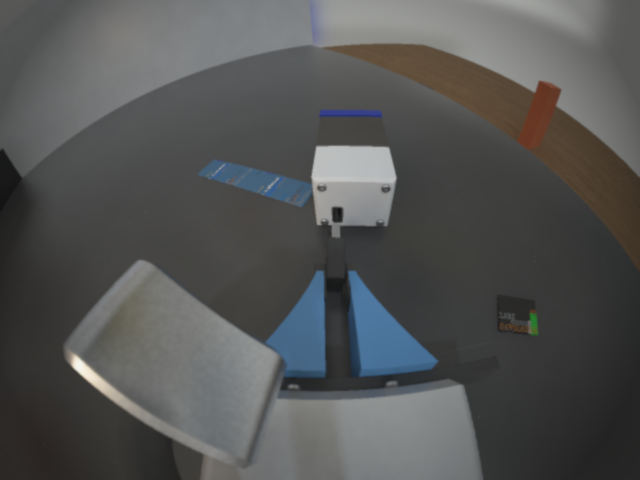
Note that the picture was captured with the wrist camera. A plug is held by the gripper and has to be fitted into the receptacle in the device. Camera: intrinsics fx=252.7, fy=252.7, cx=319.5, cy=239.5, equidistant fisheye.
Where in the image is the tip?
(335, 230)

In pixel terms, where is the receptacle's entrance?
(337, 215)

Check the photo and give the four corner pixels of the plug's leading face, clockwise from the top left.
(332, 223), (339, 223), (338, 236), (331, 236)

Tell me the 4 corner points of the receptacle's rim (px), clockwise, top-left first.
(333, 207), (341, 207), (341, 221), (333, 221)

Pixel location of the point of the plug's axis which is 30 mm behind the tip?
(335, 274)

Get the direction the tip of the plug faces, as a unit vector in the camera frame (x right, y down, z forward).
[0.04, -0.80, 0.60]

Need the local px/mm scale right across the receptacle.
1.6

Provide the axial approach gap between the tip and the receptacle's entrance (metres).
0.0112 m

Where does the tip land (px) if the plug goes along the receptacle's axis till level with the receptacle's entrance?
(336, 216)

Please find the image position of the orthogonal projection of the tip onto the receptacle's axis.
(336, 228)

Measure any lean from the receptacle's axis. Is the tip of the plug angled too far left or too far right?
Too far left

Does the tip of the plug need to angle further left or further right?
Further right
